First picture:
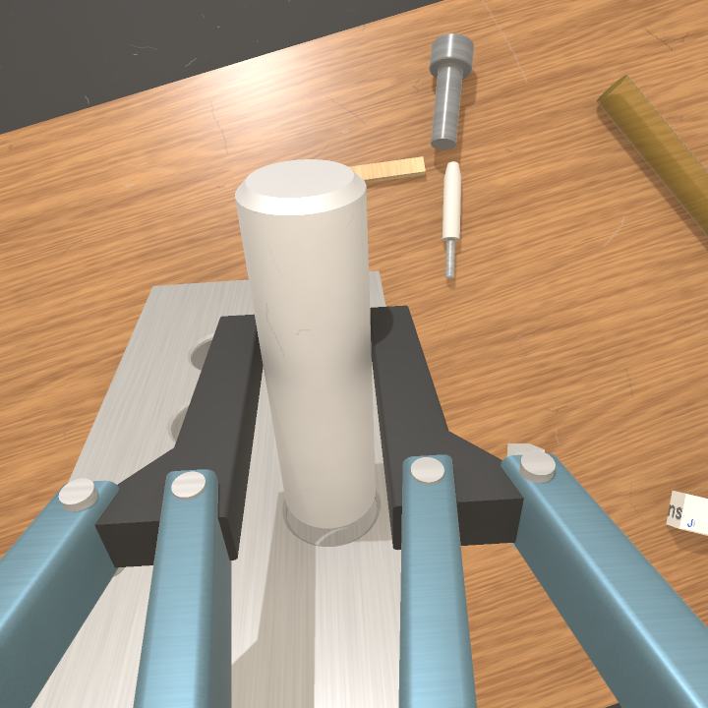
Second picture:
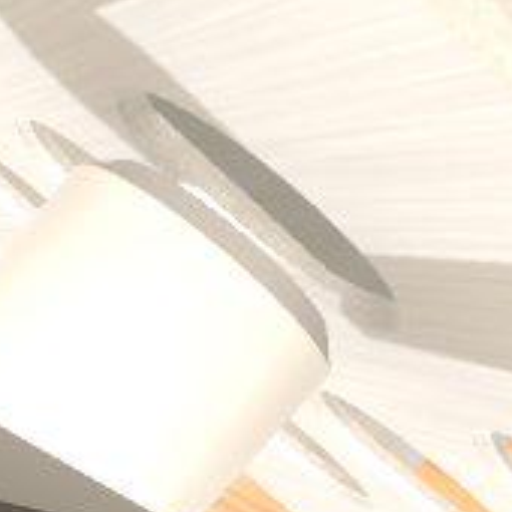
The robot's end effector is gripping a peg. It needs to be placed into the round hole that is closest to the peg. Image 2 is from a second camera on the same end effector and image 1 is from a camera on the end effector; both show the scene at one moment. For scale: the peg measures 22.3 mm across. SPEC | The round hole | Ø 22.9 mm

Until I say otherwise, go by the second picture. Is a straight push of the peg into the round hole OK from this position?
Yes. It's lined up and straight, so push it straight in.
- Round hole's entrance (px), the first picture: [331, 505]
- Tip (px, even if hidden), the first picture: [330, 496]
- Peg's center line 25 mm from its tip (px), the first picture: [323, 422]
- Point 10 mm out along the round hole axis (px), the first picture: [328, 477]
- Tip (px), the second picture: [220, 248]
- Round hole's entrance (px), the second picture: [255, 211]
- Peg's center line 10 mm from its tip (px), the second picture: [120, 362]
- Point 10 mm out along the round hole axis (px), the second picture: [153, 326]
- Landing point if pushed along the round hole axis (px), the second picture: [254, 210]
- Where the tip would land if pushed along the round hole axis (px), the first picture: [331, 505]
